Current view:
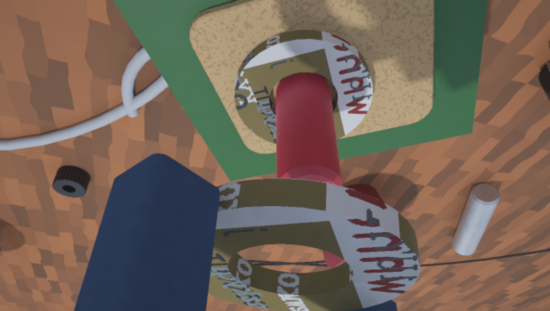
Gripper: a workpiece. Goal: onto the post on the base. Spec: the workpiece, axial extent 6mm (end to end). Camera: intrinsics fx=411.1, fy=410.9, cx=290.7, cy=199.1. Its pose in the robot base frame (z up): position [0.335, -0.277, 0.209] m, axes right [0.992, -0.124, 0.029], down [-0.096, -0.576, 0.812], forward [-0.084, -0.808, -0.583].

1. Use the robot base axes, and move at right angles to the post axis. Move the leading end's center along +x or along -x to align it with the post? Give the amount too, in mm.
+x, 4 mm

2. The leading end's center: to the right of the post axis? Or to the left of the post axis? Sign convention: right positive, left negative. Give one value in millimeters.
-6

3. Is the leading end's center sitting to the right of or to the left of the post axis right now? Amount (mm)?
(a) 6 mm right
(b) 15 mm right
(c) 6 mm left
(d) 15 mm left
c

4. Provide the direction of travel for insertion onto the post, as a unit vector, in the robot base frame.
[0.00, 0.00, -1.00]

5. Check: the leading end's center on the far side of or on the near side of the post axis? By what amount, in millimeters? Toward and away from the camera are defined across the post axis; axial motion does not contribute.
near side, 28 mm

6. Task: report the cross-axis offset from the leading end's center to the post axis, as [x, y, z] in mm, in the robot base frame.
[3.6, -28.3, 0.0]

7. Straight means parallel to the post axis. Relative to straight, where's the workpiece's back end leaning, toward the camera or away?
It's leaning away from the camera.

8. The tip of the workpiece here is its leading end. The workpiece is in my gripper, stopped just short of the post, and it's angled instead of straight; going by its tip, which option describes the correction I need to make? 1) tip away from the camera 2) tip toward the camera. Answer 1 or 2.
1

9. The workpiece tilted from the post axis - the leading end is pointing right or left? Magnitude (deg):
right, 6°

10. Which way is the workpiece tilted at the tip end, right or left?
Right

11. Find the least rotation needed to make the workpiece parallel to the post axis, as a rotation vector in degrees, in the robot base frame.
[-2, 6, 0]
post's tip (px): (309, 191)
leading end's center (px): (292, 248)
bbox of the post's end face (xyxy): [282, 174, 336, 207]
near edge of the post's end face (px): (309, 174)
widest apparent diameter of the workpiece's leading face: 247 px
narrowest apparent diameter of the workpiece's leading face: 113 px
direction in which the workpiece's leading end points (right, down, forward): [0.07, -0.84, 0.54]
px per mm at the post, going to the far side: 1.8
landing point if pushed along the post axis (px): (288, 132)
